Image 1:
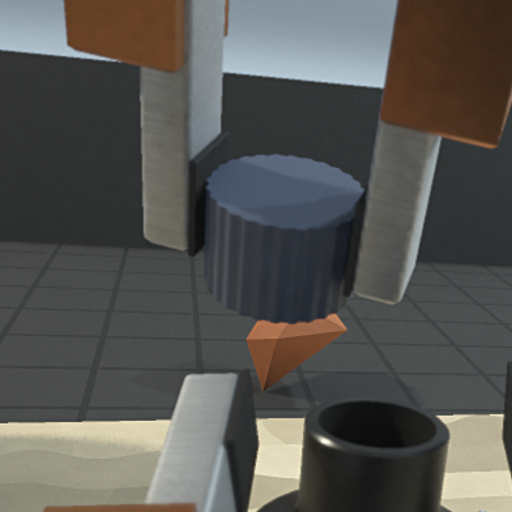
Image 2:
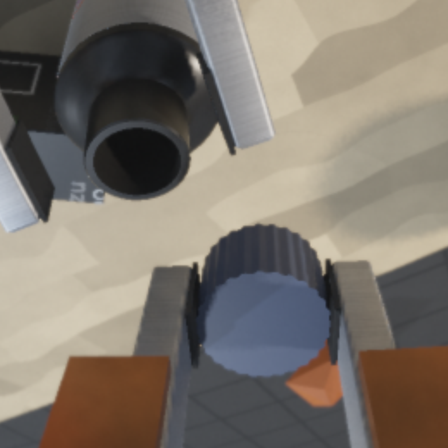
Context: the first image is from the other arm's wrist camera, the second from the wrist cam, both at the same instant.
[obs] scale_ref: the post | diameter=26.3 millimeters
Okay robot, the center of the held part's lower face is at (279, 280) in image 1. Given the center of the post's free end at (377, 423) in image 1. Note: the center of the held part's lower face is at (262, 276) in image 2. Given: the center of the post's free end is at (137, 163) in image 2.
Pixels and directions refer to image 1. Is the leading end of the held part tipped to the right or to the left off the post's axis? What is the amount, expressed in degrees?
3° left
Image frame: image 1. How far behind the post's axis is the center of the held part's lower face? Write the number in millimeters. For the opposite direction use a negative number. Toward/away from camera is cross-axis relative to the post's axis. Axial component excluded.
33.9
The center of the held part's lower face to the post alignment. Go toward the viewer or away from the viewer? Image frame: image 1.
toward
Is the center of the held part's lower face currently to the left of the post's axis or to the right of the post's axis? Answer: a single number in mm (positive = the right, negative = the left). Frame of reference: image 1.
-21.1
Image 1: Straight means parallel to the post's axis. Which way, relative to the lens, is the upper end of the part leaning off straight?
Toward the lens
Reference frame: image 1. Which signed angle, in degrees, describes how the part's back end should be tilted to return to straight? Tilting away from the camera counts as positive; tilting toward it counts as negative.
+19°
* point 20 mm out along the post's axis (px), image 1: (389, 316)
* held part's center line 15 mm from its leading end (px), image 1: (285, 217)
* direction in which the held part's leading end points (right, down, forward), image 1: [-0.14, 0.78, 0.61]
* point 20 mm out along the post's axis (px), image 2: (136, 222)
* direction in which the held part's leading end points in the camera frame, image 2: [-0.01, -0.54, 0.84]
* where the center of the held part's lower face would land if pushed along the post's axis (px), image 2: (253, 229)
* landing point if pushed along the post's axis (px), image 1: (275, 354)
